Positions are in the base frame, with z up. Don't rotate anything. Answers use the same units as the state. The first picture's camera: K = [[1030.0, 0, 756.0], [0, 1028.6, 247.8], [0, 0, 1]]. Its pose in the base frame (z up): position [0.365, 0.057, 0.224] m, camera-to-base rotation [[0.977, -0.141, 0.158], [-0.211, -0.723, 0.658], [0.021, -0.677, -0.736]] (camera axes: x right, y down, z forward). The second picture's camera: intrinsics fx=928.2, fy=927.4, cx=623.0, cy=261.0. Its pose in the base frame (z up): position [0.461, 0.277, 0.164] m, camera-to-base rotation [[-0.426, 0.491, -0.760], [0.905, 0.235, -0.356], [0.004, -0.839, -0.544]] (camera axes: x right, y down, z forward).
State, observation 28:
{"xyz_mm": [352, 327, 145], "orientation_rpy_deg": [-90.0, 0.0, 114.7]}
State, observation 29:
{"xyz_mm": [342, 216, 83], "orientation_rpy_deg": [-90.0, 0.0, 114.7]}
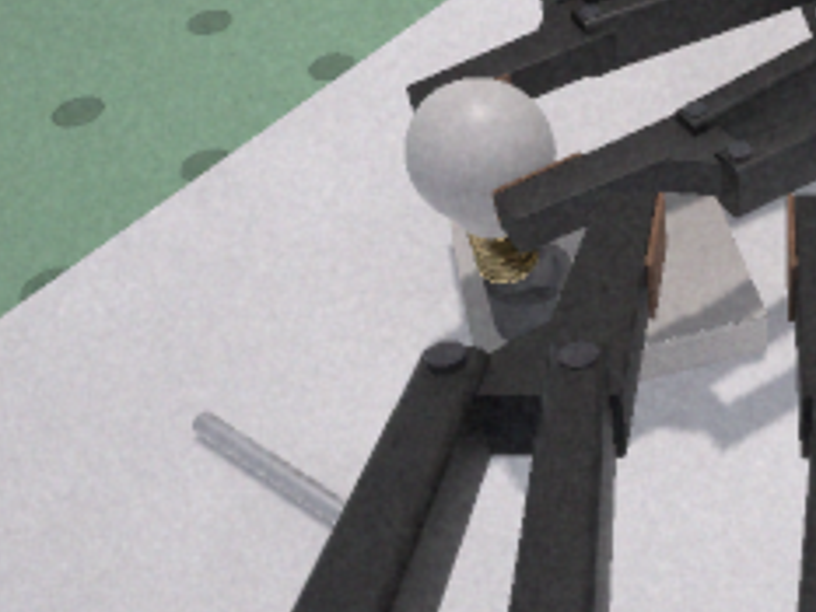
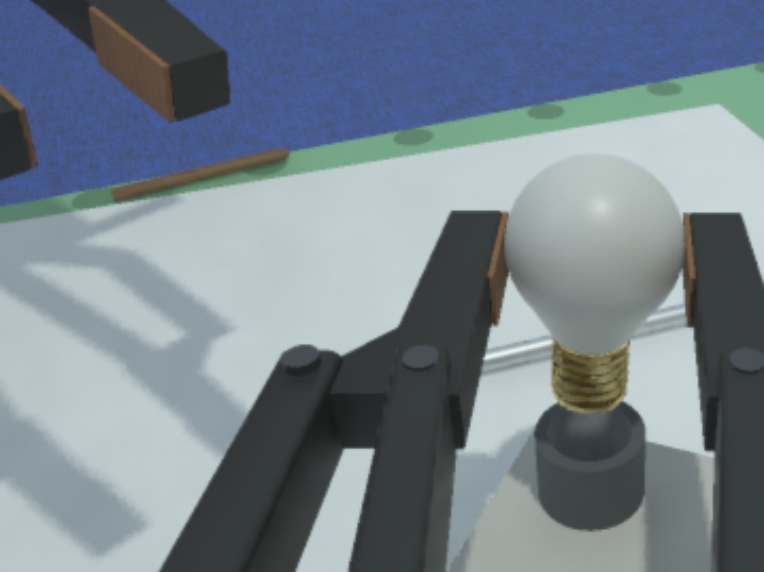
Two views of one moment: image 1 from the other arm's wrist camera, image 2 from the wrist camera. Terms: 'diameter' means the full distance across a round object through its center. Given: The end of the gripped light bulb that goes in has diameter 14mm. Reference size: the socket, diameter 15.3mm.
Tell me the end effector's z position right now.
83
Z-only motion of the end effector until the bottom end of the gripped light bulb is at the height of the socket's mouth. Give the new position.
[342, 216, 77]
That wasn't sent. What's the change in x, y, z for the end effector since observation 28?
[-10, -111, -62]
